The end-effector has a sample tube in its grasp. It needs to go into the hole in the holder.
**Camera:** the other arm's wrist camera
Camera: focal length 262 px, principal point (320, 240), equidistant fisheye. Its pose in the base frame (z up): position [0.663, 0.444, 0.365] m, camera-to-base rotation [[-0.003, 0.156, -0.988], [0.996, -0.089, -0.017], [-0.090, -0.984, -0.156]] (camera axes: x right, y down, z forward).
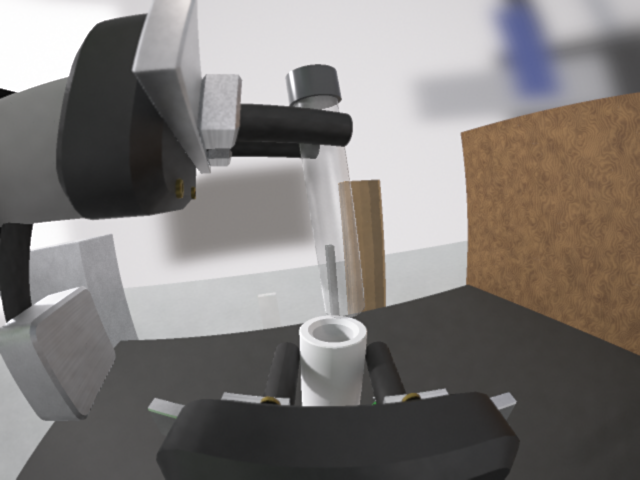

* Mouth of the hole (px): (333, 329)
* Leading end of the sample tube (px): (345, 309)
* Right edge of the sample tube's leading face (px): (363, 307)
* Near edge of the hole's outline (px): (332, 340)
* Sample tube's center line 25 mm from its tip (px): (337, 248)
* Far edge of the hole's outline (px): (334, 320)
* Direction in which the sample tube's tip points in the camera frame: [0.15, 0.97, 0.20]
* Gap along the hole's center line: 8 mm
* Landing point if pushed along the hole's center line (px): (344, 327)
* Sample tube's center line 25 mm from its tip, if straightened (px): (347, 247)
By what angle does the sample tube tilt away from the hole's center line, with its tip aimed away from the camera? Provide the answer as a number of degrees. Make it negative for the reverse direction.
+3
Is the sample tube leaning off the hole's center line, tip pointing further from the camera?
Yes
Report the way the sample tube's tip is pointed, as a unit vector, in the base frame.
[-0.05, 0.06, -1.00]
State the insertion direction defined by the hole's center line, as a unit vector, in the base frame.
[-0.01, -0.09, -1.00]
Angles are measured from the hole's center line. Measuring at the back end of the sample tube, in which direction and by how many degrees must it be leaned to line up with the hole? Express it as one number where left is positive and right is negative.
-8°
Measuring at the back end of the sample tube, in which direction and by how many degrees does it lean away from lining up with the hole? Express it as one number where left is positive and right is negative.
+8°
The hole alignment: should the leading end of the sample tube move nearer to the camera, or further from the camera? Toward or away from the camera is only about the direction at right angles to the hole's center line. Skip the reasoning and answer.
Nearer
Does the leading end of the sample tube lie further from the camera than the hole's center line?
Yes
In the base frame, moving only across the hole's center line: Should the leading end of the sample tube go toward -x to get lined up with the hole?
No
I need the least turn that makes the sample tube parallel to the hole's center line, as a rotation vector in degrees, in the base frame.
[-9, -3, 0]
